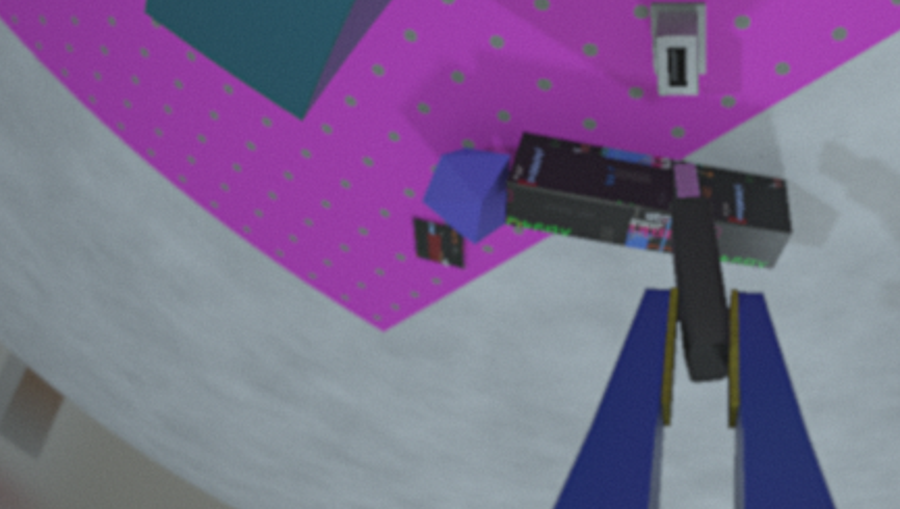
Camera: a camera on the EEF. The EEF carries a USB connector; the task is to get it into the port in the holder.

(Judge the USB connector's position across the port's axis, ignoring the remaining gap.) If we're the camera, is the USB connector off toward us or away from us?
away from us
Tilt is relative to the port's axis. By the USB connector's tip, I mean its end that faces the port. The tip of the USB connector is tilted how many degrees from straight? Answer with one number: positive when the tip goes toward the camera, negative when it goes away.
+2°
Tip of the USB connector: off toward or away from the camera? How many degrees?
Toward, 2°
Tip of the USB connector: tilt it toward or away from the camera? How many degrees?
Away, 2°
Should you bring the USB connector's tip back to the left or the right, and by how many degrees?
The right, 7°
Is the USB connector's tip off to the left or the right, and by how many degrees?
The left, 7°
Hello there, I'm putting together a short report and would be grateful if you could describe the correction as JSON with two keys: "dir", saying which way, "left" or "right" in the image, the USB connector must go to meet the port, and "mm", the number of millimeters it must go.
{"dir": "left", "mm": 3.1}
